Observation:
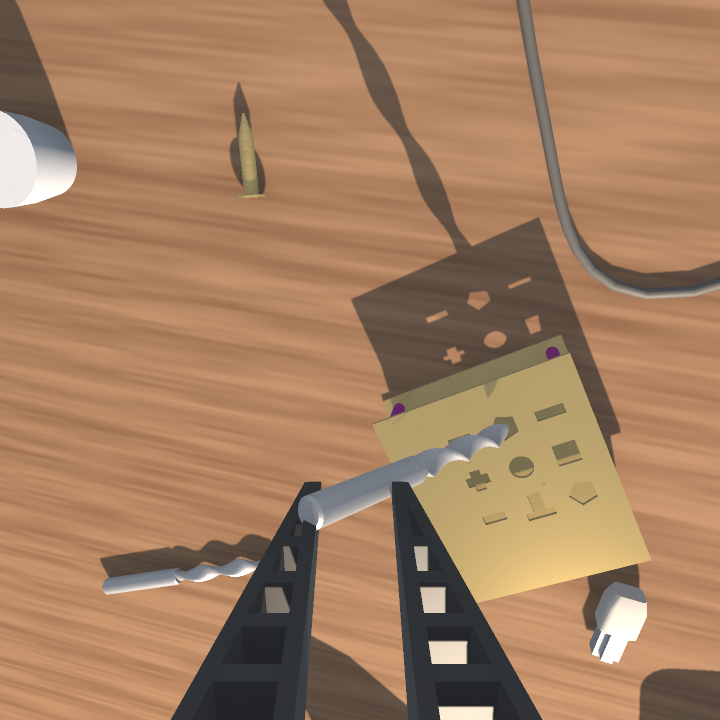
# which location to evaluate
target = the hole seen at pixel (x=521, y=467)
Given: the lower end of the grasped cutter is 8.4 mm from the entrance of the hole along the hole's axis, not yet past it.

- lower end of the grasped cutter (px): x=502, y=433
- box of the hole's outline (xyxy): [509, 456, 534, 478]
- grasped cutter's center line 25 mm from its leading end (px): x=467, y=448
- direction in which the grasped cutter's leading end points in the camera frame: [0.64, -0.10, 0.76]
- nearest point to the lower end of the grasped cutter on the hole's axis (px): x=522, y=478
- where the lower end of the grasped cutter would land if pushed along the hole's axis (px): x=501, y=424

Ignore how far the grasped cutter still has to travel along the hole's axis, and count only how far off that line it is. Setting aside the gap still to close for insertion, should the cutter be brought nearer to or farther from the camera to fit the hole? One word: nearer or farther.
farther

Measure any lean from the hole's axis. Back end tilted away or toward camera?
toward

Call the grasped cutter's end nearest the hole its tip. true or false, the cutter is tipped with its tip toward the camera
false

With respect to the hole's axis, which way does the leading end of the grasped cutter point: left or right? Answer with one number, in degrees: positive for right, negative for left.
27
